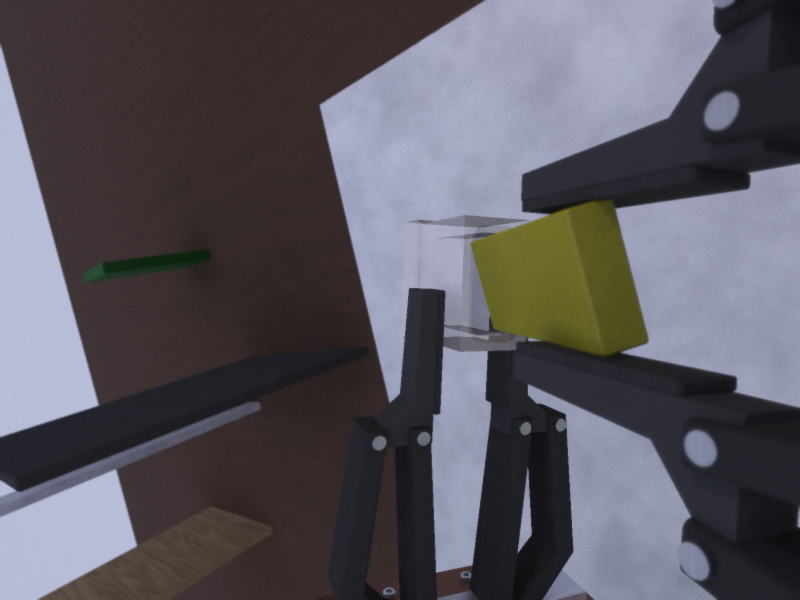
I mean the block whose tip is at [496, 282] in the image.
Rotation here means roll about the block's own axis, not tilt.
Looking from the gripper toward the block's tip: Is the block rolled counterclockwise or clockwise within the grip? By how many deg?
17° counterclockwise
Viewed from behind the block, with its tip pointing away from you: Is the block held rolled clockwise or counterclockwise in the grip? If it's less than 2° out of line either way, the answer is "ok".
counterclockwise
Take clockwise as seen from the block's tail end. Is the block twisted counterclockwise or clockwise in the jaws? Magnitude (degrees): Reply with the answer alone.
17° counterclockwise
